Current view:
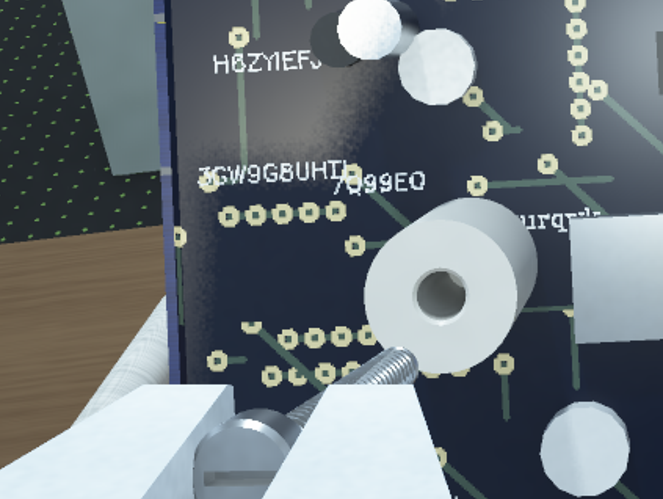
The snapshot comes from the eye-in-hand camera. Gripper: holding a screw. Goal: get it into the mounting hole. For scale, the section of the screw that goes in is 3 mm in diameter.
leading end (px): (398,368)
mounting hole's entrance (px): (440,296)
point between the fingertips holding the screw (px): (285,421)
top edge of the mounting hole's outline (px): (440,271)
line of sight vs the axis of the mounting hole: 14°
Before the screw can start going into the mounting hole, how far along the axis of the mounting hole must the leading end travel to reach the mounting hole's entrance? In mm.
Unclear from nearly end-on: roughly 13 to 25 mm. A look from the side would settle it.
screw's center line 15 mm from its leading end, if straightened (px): (346,428)
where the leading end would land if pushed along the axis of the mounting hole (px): (441,318)
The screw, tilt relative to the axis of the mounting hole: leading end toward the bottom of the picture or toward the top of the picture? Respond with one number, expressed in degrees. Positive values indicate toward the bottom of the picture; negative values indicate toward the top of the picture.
0
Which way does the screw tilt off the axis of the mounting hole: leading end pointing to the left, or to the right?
right
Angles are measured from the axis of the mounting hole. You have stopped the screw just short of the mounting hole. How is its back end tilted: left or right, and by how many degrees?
Left, 7°
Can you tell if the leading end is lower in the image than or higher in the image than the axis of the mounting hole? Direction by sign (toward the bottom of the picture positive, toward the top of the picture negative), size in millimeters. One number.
1.7
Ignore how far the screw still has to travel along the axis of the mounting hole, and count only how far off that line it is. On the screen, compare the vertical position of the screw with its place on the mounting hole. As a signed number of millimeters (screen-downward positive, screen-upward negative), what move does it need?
-1.7 mm
